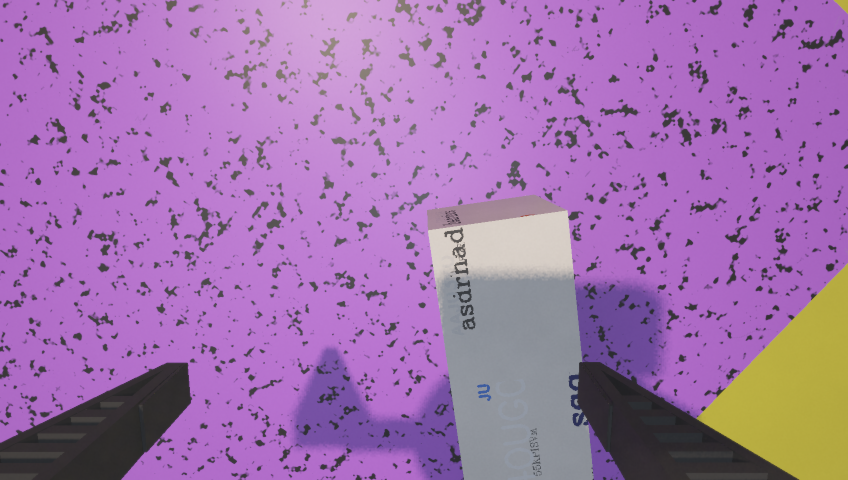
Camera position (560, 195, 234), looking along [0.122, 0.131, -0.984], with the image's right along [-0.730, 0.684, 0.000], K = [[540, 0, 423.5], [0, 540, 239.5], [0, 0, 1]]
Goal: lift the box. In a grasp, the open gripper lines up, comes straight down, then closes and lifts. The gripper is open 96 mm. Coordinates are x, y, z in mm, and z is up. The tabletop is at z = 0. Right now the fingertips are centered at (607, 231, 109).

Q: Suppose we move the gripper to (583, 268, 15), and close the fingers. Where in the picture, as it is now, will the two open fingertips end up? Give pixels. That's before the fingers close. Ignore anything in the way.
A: (388, 307) and (615, 307)

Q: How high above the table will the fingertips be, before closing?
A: 15 mm

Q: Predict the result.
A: It's held firmly, and lifts cleanly.

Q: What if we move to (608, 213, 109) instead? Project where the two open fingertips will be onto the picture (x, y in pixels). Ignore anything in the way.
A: (134, 335) and (529, 335)
